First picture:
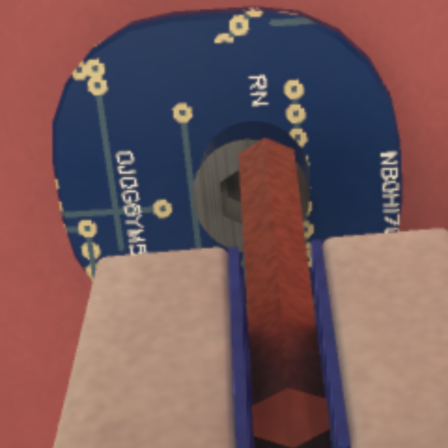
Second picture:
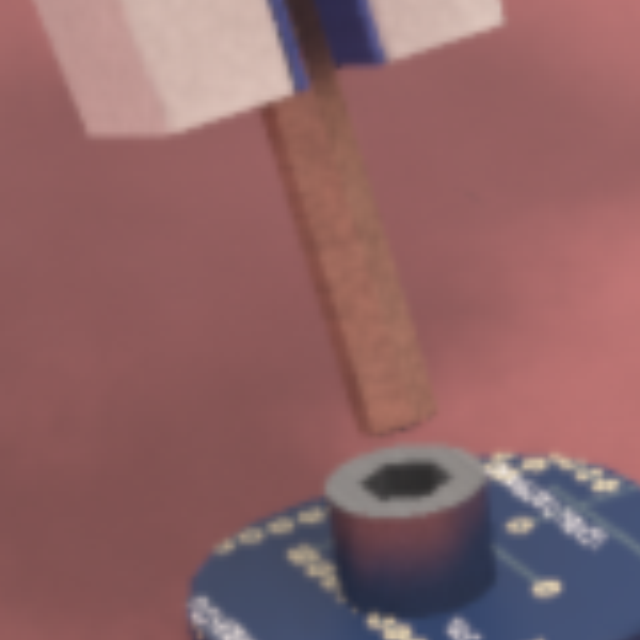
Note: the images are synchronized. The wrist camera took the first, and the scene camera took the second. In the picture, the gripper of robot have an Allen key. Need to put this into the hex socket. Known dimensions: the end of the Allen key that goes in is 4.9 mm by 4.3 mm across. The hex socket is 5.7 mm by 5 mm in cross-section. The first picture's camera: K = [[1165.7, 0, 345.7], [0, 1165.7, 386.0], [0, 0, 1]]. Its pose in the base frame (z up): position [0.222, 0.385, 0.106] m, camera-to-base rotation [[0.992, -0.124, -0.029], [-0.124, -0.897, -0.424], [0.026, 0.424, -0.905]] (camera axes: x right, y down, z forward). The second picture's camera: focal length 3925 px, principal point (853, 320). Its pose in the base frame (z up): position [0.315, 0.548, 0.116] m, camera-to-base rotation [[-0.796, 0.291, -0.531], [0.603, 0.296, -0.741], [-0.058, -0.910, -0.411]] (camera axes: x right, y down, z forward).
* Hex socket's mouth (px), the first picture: (251, 197)
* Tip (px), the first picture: (267, 163)
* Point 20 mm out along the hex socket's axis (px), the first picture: (237, 278)
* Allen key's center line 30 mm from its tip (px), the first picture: (292, 433)
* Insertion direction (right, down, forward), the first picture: [-0.03, -0.42, 0.91]
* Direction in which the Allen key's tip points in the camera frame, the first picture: [-0.10, -0.67, 0.74]
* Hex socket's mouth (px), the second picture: (406, 480)
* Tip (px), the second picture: (399, 425)
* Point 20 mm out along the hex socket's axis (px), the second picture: (370, 174)
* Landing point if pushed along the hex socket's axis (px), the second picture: (410, 514)
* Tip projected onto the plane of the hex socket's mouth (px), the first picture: (269, 145)
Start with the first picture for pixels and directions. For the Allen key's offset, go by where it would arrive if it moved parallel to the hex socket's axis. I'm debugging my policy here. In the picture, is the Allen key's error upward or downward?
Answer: Upward
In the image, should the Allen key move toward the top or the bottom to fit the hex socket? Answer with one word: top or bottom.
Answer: bottom
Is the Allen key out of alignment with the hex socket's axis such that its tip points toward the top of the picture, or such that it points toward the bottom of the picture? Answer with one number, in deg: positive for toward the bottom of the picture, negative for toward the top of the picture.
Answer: -17
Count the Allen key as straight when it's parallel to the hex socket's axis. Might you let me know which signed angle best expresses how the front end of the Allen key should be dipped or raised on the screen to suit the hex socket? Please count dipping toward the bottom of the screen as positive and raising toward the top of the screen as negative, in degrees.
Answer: +17°
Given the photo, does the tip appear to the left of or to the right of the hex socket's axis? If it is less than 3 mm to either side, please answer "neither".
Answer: neither
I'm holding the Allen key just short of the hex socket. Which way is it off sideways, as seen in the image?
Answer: Right.
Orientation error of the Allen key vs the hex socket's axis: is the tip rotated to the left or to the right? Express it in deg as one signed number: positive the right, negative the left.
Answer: -4
